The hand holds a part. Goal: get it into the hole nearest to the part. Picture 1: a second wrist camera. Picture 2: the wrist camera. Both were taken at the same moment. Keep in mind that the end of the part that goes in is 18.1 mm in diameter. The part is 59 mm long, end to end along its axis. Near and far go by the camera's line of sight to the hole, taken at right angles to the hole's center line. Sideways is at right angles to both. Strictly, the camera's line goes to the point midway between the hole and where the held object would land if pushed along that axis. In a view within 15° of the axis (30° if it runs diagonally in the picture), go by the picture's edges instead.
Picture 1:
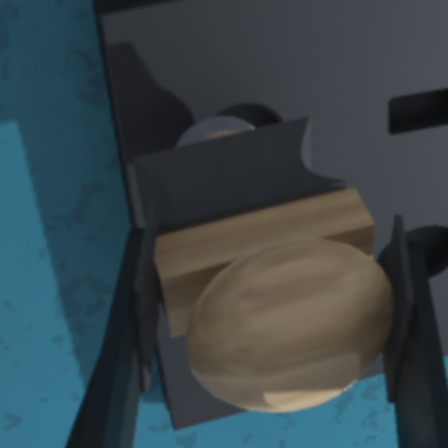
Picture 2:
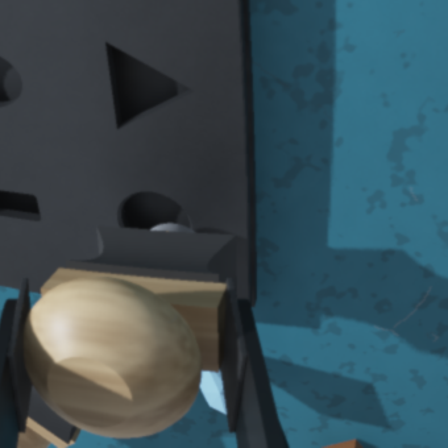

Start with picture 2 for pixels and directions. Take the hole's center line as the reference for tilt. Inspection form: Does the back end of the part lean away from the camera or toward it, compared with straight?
The back end leans 13° toward the camera.

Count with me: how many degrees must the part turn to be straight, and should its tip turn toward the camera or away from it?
13 degrees, toward the camera.

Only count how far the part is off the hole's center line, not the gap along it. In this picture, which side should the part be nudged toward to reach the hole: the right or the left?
It should be nudged toward the left.

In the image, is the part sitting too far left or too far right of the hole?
Right

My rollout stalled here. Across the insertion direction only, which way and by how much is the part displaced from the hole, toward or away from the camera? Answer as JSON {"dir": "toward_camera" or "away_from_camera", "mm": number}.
{"dir": "away_from_camera", "mm": 1.0}

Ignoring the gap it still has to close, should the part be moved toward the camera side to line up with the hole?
Yes

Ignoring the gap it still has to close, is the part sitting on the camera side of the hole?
No

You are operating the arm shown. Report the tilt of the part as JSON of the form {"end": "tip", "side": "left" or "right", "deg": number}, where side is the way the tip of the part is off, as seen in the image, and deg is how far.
{"end": "tip", "side": "right", "deg": 5}

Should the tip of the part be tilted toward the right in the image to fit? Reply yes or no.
no

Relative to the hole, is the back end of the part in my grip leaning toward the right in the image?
No
